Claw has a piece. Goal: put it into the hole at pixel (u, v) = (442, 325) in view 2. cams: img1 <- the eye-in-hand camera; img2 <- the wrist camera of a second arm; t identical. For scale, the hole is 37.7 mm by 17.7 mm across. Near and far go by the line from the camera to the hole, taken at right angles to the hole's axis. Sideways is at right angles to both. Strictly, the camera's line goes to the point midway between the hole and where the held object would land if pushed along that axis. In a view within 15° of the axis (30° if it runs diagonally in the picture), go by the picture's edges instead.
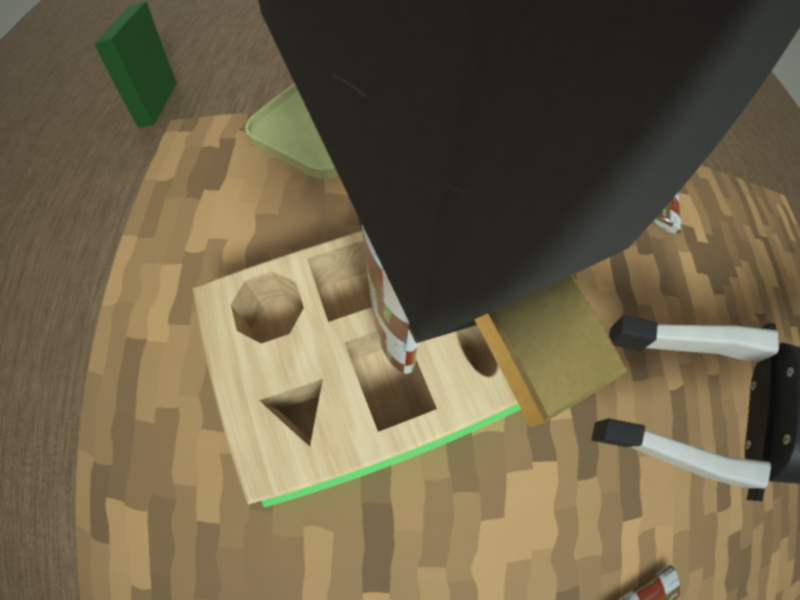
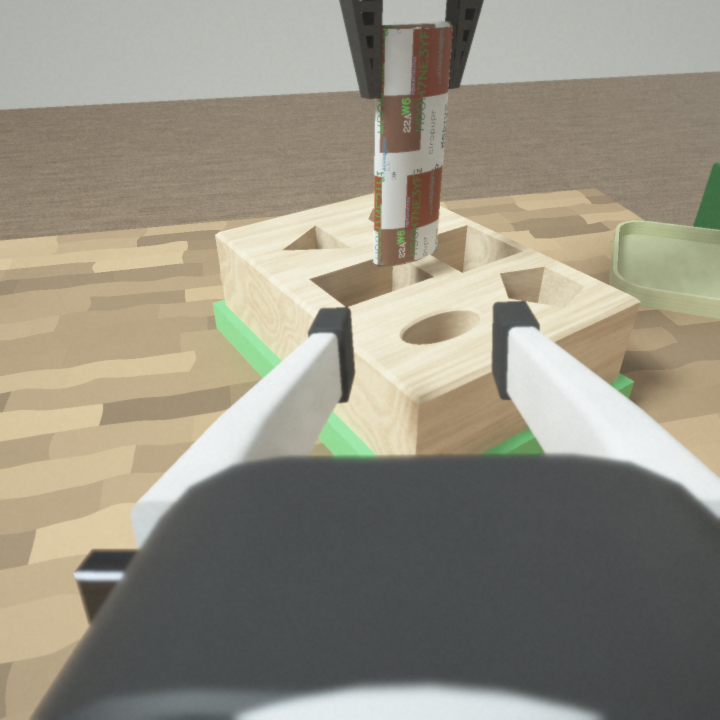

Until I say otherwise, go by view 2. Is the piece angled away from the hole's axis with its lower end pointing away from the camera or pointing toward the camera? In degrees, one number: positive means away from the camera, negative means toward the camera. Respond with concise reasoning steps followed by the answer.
If it were straight, the piece would be seen about 64° from end-on
It's seen about 68° from end-on
Its upper end leans 68 - 64 = 4° away from the camera, so its lower end points toward the camera
Final answer: -4
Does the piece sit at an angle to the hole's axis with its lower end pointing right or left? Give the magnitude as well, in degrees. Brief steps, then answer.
Lower end at [405, 256]
50 mm back along its center line: [410, 139]
If it were straight, that would be at [410, 141]
The difference has a component of 0.1 px left
At about 2.52 px/mm, that's 0.1 / 2.52 = 0.0 mm
Its upper end leans asin(0.0 / 50) = 0° that way
Final answer: 0°
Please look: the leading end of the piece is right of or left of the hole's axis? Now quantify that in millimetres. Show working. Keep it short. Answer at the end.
Lower end at [405, 256], hole at [442, 325]
Gap along the axis ≈ 9.5 mm
Pushed straight in, it lands at [404, 276]
Its miss has a component of 40.0 px left
Scale that way ≈ 2.36 px/mm
Offset = 40.0 / 2.36 = 16.9 mm
Final answer: 16.9 mm left
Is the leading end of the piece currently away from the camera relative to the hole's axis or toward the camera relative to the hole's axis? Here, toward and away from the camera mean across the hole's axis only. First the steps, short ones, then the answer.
View 2: lower end at [405, 256], hole at [442, 325]
View 1: lower end at [394, 341], hole at [477, 342]
Let g be the gap along the axis, d the offset away from view 2's camera, and s the offset to the right in view 2
s ≈ -16.9 mm
In view 2 it looks 28.8 mm out along the axis: 0.85 g + 0.53 d + 0.02 s = 28.8
In view 1 it looks -29.4 mm across the axis (right is positive): -0.91 d - 0.41 s = -29.4
Solving: g = 9.4 mm, d = 39.9 mm
Final answer: Away
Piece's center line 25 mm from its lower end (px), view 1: [394, 323]
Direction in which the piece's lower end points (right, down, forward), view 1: [-0.01, 0.40, 0.92]
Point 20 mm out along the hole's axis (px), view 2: [445, 280]
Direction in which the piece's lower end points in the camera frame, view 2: [0.00, 0.85, 0.53]
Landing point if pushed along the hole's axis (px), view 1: [393, 346]
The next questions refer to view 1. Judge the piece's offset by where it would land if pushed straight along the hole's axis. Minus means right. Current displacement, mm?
36.1 mm
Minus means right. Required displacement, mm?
-36.1 mm
